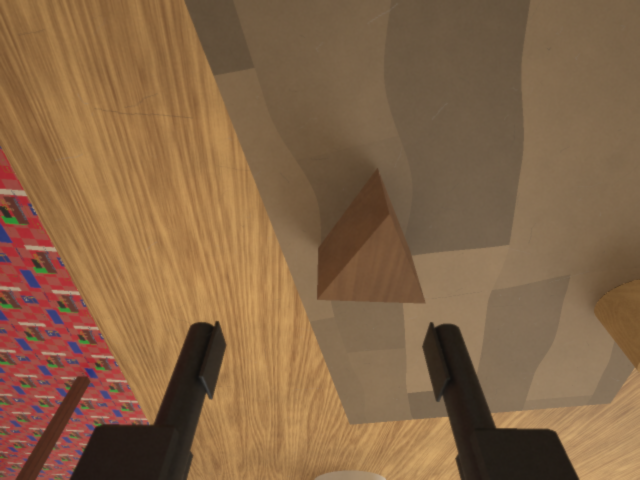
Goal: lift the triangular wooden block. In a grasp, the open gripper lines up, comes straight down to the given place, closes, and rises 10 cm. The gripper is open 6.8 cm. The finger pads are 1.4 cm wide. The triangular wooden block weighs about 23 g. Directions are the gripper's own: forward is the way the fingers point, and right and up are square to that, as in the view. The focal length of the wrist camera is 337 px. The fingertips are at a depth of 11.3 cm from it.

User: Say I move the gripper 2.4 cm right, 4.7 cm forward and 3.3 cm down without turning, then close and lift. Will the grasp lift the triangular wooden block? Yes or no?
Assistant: No
